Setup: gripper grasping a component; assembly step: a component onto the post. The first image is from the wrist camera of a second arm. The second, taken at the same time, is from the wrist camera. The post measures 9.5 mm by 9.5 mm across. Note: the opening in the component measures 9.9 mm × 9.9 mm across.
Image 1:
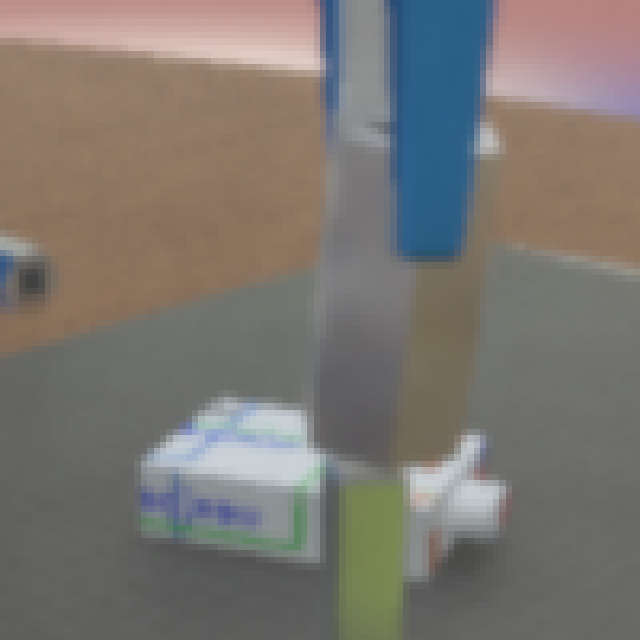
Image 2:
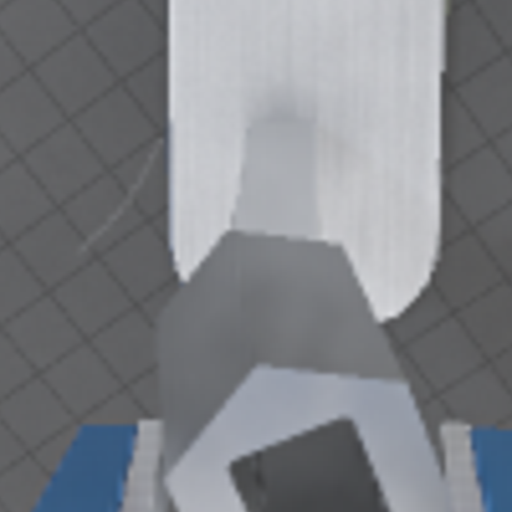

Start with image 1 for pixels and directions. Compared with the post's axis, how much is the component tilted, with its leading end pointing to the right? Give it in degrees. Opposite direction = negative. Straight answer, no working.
-4
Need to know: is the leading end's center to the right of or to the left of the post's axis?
Right
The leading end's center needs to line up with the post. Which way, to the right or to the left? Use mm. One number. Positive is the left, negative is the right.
1.7
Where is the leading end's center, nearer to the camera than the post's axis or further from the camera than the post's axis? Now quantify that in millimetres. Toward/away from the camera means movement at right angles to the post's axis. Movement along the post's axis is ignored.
Further, 0.5 mm
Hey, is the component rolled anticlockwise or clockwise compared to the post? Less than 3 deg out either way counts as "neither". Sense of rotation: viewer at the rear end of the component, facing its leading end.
Anticlockwise
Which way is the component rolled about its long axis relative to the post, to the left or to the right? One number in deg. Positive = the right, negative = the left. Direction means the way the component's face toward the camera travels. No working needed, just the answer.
22
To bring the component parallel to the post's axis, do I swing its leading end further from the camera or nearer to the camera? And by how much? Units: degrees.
Nearer, 5 deg
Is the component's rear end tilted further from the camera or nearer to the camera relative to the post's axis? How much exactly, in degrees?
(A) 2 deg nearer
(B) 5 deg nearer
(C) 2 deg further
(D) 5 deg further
B
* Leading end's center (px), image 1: (379, 436)
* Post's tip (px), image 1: (365, 464)
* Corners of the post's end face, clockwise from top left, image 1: (327, 455), (387, 451), (403, 473), (342, 477)
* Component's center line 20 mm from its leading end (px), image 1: (397, 290)
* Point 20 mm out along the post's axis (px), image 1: (370, 315)
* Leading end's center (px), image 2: (269, 331)
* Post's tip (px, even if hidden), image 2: (270, 335)
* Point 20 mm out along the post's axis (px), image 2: (265, 416)
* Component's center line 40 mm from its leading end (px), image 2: (311, 492)
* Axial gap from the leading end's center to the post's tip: 3.7 mm
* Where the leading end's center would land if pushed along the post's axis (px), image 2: (270, 318)
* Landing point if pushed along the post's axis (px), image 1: (378, 463)
